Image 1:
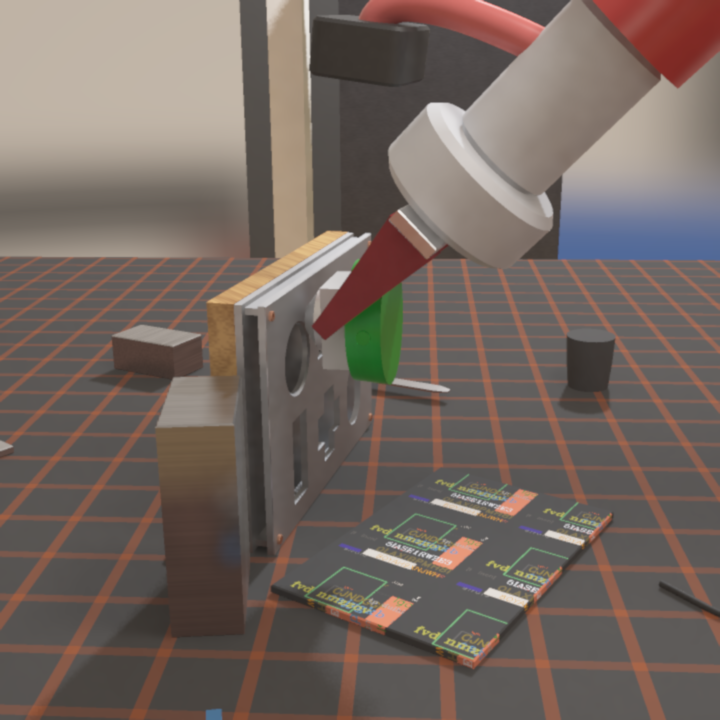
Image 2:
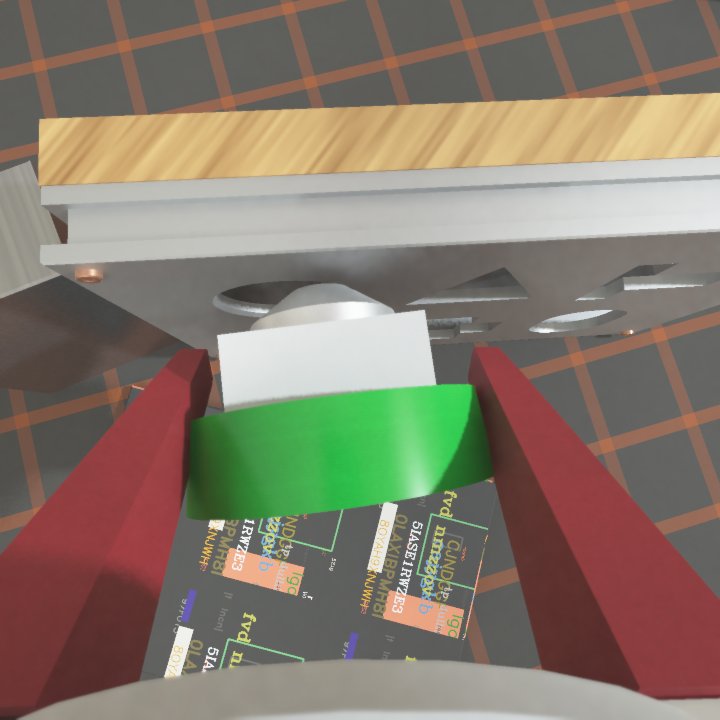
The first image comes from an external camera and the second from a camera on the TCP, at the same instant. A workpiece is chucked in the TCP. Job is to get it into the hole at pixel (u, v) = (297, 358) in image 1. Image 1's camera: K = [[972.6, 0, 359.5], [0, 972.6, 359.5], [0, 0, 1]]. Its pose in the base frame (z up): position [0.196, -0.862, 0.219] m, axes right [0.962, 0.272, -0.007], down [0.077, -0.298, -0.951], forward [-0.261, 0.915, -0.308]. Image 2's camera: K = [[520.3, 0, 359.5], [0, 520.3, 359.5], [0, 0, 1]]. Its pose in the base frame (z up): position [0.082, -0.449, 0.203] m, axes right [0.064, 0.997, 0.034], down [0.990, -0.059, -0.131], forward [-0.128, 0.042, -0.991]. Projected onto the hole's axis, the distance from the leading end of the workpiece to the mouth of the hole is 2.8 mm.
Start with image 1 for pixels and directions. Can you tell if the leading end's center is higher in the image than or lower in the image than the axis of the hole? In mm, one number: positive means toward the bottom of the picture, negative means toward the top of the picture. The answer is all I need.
-18.8
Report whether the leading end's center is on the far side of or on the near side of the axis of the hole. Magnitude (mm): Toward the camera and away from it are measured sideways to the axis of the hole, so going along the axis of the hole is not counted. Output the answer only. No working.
2.2 mm to the far side
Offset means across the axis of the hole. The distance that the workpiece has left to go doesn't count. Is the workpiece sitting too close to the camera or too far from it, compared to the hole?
Too far
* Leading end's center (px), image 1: (308, 318)
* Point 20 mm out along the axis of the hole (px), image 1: (339, 361)
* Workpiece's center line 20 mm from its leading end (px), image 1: (350, 319)
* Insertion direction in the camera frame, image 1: [-0.96, -0.08, 0.26]
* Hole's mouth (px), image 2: (289, 301)
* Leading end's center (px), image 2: (319, 292)
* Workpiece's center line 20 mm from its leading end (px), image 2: (331, 389)
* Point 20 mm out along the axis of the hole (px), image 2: (293, 386)
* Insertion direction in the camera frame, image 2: [-0.06, -0.99, 0.13]
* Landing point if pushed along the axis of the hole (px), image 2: (318, 279)
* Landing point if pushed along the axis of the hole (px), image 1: (302, 318)
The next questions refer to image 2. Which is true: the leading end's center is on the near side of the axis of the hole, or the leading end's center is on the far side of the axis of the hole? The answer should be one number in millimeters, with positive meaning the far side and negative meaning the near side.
-17.7
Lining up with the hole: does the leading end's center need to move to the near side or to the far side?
Far side
